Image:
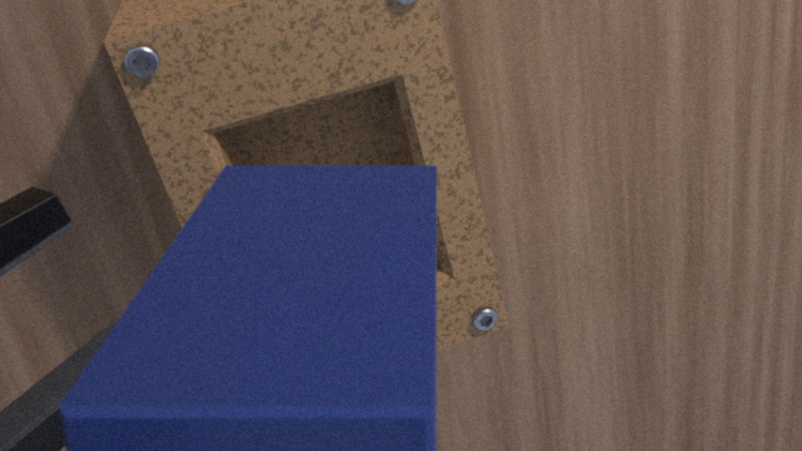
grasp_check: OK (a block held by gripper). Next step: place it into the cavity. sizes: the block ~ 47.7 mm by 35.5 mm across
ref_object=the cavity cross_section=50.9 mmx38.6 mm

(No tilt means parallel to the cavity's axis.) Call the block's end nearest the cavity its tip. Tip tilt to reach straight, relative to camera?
8.5° toward the camera.

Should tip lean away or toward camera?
toward

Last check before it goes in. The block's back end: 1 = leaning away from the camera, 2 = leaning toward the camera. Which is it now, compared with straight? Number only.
2

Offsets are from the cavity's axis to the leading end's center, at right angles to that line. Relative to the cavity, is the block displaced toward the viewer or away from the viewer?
Toward the viewer

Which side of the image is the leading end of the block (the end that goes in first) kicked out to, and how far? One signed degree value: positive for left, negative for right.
-11.6°

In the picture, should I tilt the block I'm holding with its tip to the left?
Yes

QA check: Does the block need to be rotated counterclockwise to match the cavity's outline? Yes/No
Yes

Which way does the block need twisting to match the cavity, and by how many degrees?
Counterclockwise, 13.0°

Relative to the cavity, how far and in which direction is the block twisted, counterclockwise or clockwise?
It's twisted 13.0° clockwise.

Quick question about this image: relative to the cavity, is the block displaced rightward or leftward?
It's displaced leftward.

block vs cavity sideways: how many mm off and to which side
3.1 mm, left

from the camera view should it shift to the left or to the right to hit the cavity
to the right
